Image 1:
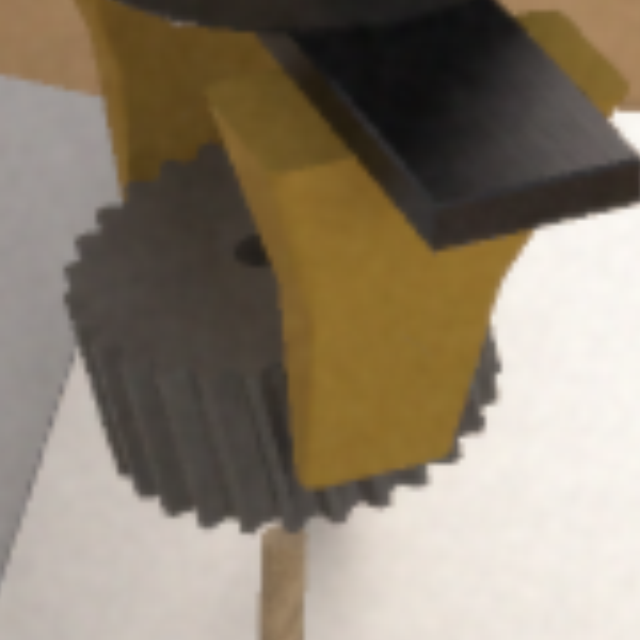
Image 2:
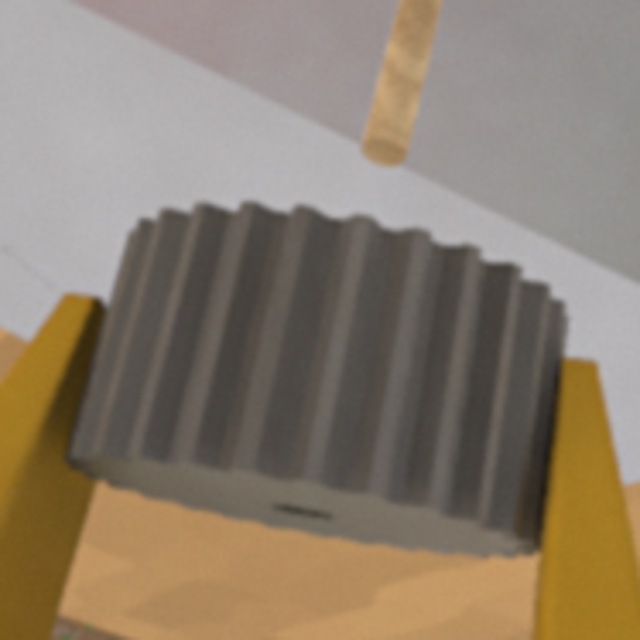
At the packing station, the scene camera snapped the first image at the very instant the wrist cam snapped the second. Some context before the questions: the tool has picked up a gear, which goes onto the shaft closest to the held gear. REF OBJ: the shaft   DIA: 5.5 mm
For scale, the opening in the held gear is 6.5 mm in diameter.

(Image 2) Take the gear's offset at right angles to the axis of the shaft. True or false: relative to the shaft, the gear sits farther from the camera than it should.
False

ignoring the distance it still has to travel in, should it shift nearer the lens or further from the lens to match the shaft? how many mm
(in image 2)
further from the lens, 1.4 mm

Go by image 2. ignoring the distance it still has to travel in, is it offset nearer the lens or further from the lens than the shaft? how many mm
nearer the lens, 1.4 mm

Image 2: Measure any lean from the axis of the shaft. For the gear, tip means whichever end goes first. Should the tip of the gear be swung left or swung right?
It should be swung right.

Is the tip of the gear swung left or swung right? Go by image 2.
It's swung left.

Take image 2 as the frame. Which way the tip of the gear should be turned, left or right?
It should be turned to the right.

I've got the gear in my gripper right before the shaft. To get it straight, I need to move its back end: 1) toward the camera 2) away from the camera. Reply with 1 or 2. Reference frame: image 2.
1
